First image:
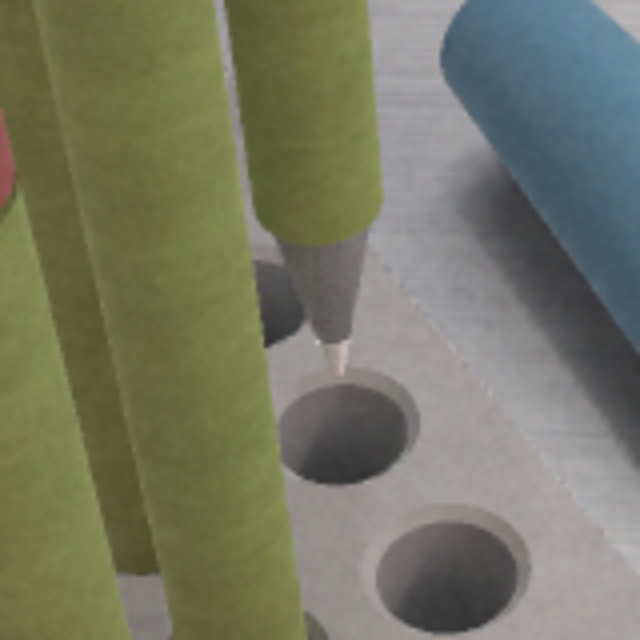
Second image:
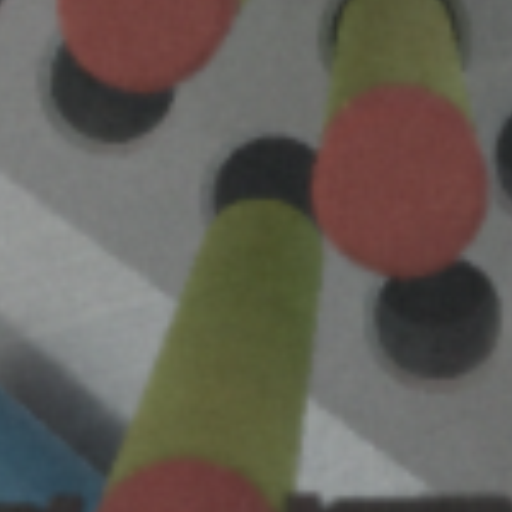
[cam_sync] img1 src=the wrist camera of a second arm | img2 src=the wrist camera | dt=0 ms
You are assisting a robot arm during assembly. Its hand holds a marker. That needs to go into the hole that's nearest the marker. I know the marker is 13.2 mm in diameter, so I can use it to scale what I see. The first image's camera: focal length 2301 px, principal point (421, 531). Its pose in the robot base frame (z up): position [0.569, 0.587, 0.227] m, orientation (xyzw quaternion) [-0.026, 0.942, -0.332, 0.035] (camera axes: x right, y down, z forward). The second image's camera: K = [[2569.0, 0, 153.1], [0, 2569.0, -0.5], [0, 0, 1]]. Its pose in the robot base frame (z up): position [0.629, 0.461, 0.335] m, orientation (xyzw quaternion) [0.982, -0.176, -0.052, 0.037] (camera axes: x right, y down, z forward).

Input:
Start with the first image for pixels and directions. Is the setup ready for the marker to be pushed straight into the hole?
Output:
Yes. It's lined up and straight, so slide it straight in.
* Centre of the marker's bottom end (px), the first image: (337, 371)
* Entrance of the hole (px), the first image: (340, 425)
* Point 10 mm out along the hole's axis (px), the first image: (333, 364)
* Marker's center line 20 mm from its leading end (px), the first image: (322, 238)
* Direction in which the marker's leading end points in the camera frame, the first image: [0.05, 0.63, 0.78]
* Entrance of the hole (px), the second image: (275, 200)
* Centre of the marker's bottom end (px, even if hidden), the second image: (271, 218)
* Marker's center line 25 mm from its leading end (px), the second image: (261, 259)
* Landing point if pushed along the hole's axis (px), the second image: (274, 206)
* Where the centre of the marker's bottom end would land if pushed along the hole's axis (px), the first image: (343, 421)

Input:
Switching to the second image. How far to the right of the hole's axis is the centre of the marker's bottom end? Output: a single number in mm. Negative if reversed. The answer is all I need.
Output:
0.0
